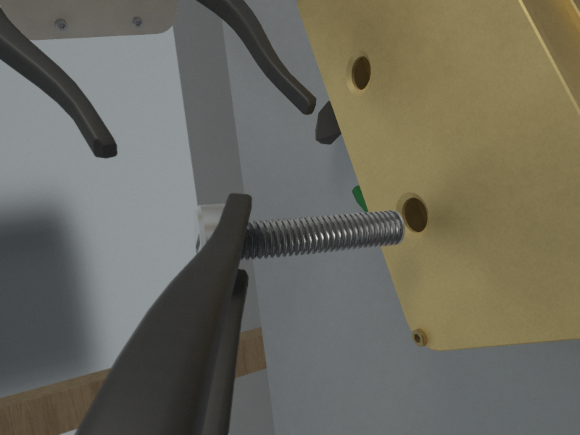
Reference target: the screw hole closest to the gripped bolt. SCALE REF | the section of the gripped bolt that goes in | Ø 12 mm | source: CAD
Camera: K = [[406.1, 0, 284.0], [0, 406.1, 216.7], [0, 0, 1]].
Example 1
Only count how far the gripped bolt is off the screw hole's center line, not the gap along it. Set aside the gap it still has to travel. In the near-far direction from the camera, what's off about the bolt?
It's too near the camera.
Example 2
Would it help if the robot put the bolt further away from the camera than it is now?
Yes
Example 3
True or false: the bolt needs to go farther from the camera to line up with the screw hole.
True
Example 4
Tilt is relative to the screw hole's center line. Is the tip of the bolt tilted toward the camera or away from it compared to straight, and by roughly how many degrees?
Toward the camera, 6.6°
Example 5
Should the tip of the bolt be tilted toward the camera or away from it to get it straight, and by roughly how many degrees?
Away from the camera, 6.6°
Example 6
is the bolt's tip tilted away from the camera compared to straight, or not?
no
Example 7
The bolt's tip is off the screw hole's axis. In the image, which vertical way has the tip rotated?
Down
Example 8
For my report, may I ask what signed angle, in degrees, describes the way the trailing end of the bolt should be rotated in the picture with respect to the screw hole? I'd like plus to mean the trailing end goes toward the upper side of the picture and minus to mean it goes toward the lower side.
-5.0°
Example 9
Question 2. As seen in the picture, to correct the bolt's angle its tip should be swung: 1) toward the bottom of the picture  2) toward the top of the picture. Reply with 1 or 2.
2
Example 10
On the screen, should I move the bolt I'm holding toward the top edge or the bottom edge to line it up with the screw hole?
top
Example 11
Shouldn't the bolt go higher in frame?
Yes
